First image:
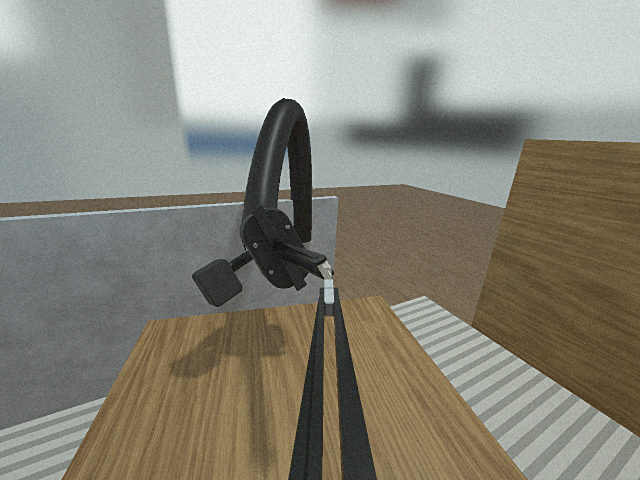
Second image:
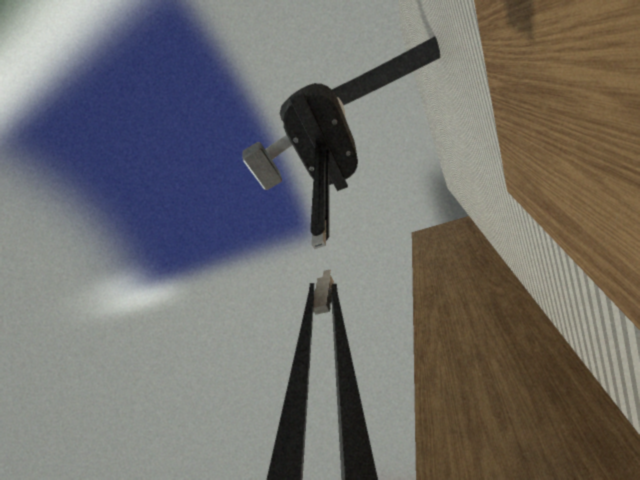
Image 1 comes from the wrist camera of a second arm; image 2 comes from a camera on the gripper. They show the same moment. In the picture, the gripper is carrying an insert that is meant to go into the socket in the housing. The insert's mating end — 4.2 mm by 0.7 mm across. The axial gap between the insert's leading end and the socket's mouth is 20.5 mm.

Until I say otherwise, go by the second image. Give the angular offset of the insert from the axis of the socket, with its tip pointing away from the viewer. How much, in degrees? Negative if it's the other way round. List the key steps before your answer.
If it were straight, the insert would be seen about 51° from end-on
It's seen about 38° from end-on
Its back end leans 51 - 38 = 13° toward the viewer, so its tip points away from the viewer
=> 13

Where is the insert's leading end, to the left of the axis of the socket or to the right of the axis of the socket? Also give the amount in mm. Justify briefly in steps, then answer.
Tip at [327, 270], socket at [318, 245]
Gap along the axis ≈ 20.5 mm
Pushed straight in, it lands at [327, 244]
Its miss has a component of 8.5 px to the right
Scale that way ≈ 1.6 px/mm
Offset = 8.5 / 1.6 = 5.3 mm
=> Right, 5.3 mm

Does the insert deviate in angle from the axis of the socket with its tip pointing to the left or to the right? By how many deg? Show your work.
Tip at [327, 270]
30 mm back along its center line: [320, 309]
If it were straight, that would be at [327, 318]
The difference has a component of 6.6 px to the left
At about 2.06 px/mm, that's 6.6 / 2.06 = 3.2 mm
Its back end leans asin(3.2 / 30) = 6° that way, so its tip points to the right
=> Right, 6 degrees

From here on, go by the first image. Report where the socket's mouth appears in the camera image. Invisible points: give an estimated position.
[328, 286]

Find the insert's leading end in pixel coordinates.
[331, 278]

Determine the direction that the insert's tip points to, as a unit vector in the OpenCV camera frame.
[0.25, 0.27, -0.93]

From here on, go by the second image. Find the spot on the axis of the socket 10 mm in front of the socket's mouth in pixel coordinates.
[318, 257]

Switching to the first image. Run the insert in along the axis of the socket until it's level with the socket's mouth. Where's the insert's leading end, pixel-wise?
[332, 294]
